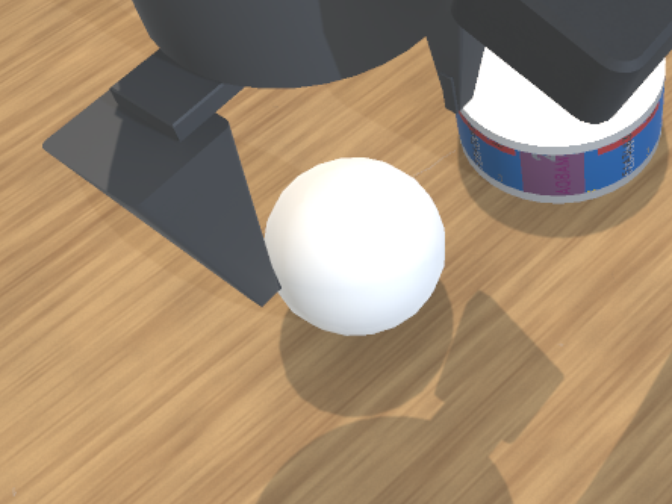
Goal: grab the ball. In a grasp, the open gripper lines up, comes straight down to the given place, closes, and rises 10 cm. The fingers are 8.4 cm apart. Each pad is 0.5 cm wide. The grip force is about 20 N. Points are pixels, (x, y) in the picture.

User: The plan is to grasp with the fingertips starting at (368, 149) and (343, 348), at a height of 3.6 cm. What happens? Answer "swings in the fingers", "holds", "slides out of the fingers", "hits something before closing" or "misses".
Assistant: holds
